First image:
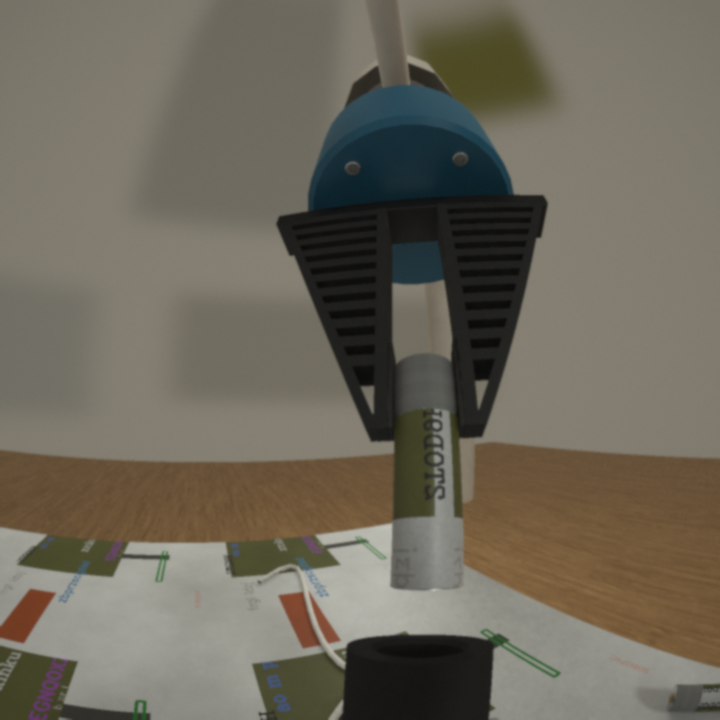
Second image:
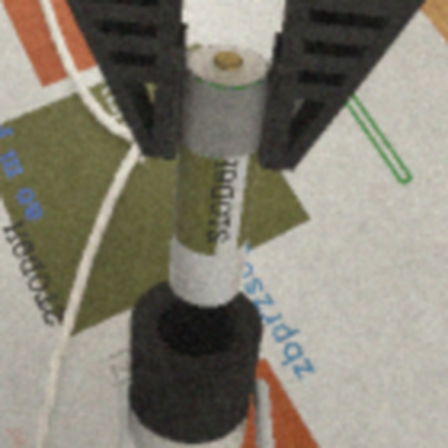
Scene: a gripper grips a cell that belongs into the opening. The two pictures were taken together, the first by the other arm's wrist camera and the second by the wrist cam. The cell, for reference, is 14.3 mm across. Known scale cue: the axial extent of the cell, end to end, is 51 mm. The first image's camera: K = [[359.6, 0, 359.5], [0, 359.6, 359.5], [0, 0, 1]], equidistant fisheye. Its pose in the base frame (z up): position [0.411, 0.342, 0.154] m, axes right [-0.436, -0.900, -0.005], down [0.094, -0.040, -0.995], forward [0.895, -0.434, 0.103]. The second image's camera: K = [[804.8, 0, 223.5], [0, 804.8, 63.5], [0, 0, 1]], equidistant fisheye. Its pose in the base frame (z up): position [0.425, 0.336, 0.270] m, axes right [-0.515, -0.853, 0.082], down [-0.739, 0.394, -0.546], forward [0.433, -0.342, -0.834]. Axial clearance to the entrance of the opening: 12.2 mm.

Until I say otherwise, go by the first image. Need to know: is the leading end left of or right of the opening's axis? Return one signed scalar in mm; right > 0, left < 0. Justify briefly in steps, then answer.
Leading end at x=426, y=588, opening at x=420, y=646
Gap along the axis ≈ 12.2 mm
Pushed straight in, it lands at x=424, y=646
Its miss has a component of 4.5 px right
Scale that way ≈ 5.24 px/mm
Offset = 4.5 / 5.24 = 0.9 mm
=> +0.9
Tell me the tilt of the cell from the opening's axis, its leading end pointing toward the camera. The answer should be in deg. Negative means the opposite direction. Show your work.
Leading end at x=426, y=588
50 mm back along its center line: x=423, y=368
If it were straight, that would be at x=423, y=368
The difference has a component of 0.6 px toward the camera
At about 2.15 px/mm, that's 0.6 / 2.15 = 0.3 mm
Its tail end leans asin(0.3 / 50) = 0° that way
=> 0
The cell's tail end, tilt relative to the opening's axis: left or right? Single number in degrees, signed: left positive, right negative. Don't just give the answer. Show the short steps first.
Leading end at x=426, y=588
50 mm back along its center line: x=423, y=368
If it were straight, that would be at x=423, y=368
The difference has a component of 0.1 px right
At about 4.11 px/mm, that's 0.1 / 4.11 = 0.0 mm
Its tail end leans asin(0.0 / 50) = 0° that way
=> 0
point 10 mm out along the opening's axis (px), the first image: x=422, y=599
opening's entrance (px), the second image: x=196, y=322
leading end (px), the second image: x=205, y=280
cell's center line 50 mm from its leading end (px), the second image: x=227, y=64
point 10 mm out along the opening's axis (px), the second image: x=200, y=289
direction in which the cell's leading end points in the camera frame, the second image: [-0.09, 0.86, 0.50]
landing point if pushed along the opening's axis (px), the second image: x=201, y=321
